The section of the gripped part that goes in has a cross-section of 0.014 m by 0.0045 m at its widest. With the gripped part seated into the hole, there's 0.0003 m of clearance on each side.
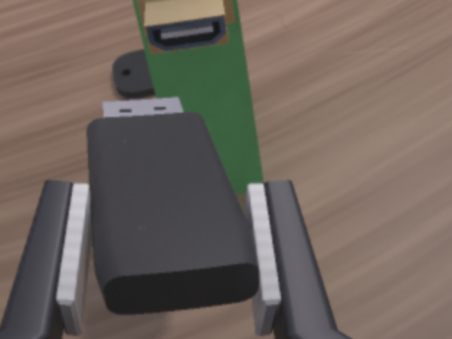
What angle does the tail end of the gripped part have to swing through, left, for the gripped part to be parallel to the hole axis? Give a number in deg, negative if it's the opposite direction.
8
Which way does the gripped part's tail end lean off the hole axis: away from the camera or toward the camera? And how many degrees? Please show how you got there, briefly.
If it were straight, the gripped part would be seen about 43° from end-on
It's seen about 28° from end-on
Its tail end leans 43 - 28 = 15° toward the camera, so its tip points away from the camera
So: toward, 15°
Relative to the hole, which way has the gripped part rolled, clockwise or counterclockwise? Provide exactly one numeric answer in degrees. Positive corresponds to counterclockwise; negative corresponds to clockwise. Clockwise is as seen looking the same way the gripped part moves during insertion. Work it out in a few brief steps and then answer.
Across its tip, its midline runs from (103, 111) to (178, 107)
Matched to the hole, that would run from (103, 117) to (177, 101)
So it's rolled about 10° clockwise
So: -10
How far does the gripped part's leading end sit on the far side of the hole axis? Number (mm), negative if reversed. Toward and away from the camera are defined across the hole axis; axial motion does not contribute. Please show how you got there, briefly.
Tip at (140, 109), hole at (187, 34)
Gap along the axis ≈ 24.0 mm
Pushed straight in, it lands at (144, 35)
Its miss has a component of 0.8 px away from the camera
Scale that way ≈ 3.63 px/mm
Offset = 0.8 / 3.63 = 0.2 mm
So: 0.2
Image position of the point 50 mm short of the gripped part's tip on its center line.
(183, 290)
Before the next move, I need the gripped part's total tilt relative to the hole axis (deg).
17°
